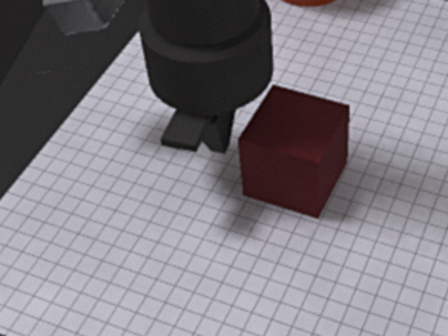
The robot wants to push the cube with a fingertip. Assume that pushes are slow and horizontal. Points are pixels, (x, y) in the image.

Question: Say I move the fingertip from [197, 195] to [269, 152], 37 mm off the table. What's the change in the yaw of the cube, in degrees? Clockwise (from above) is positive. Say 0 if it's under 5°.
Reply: 0
